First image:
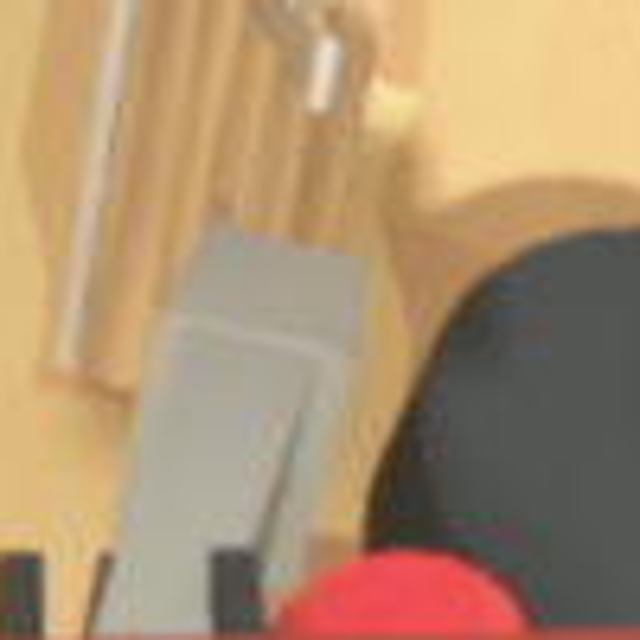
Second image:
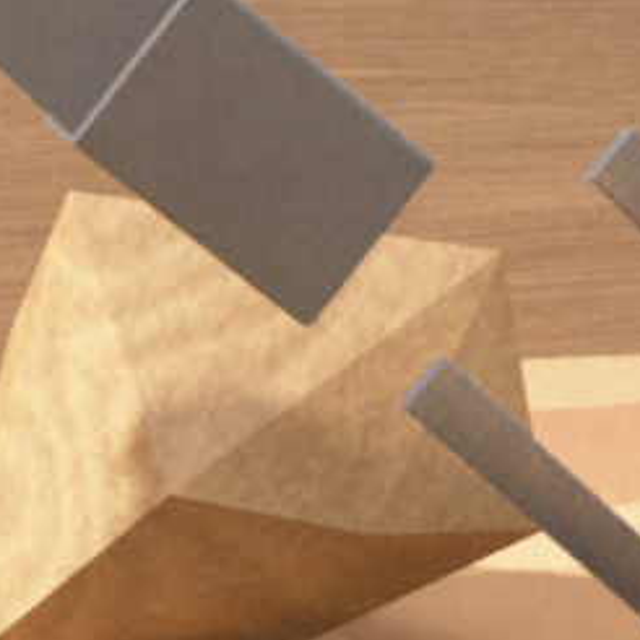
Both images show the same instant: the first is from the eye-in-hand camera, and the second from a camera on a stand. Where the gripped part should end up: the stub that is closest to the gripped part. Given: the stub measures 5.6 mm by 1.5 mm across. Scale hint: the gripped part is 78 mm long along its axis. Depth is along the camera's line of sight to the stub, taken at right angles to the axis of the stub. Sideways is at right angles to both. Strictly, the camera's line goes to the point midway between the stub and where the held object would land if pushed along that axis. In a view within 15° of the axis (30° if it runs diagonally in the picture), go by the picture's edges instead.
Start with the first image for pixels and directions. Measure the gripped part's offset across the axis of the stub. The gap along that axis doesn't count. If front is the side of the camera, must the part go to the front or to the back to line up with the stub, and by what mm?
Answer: To the back, 6.0 mm.
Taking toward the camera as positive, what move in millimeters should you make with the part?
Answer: -6.0 mm
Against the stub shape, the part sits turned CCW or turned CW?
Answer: CW
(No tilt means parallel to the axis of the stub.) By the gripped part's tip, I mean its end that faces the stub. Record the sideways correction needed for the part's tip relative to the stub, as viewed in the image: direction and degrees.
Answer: Left, 10°
